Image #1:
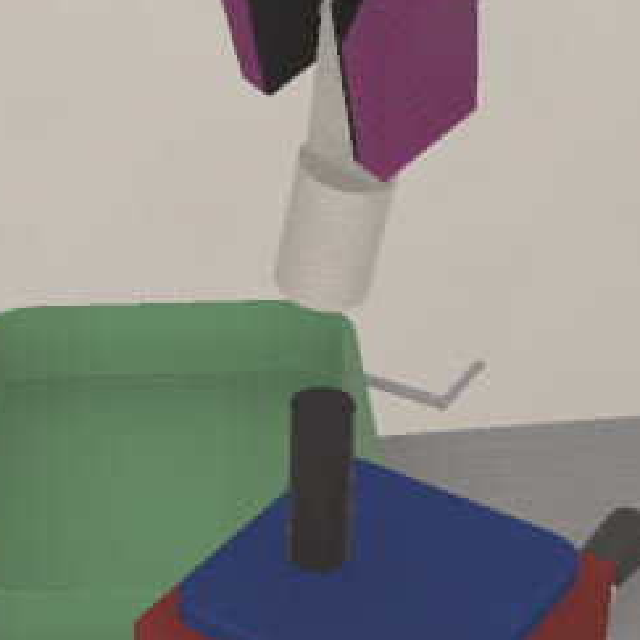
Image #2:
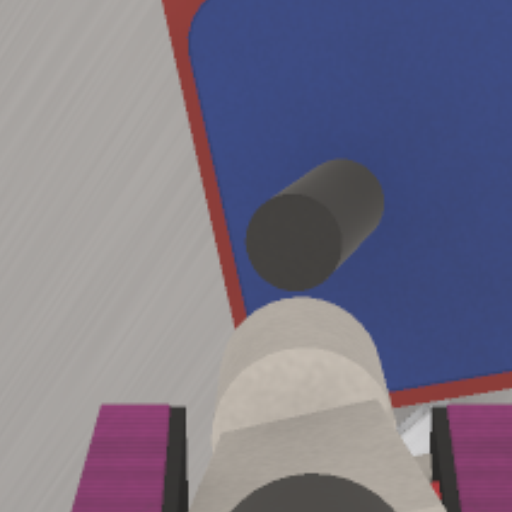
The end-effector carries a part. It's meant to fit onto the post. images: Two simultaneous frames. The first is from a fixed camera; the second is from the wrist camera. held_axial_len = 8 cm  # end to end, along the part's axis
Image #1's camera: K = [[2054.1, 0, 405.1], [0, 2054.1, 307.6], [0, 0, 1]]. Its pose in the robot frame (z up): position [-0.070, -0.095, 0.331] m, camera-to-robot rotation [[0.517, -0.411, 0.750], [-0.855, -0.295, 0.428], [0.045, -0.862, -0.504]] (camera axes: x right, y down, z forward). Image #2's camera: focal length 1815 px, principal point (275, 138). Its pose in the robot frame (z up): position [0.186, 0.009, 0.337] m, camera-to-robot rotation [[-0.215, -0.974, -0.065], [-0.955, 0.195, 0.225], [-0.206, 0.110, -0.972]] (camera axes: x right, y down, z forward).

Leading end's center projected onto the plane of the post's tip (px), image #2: (351, 313)
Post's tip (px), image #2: (293, 242)

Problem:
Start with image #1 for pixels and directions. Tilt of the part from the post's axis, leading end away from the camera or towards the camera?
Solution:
Away
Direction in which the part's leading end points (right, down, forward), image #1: [-0.20, 0.77, 0.60]

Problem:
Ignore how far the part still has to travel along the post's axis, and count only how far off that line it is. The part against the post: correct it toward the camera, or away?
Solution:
away
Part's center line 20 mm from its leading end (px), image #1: (346, 173)
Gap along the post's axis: 28 mm
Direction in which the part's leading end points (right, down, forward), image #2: [0.00, -0.10, 1.00]
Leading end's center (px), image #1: (321, 282)
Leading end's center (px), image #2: (300, 376)
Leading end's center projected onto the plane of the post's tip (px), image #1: (316, 437)

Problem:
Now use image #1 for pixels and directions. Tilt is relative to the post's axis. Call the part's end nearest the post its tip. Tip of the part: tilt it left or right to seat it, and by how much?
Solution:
Right by 9°

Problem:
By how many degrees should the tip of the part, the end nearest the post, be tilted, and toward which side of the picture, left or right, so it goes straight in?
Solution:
9° to the right
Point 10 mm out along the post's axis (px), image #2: (273, 259)
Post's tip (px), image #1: (322, 404)
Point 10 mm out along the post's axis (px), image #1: (324, 350)

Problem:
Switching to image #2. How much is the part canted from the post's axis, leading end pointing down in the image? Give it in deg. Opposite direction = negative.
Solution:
1
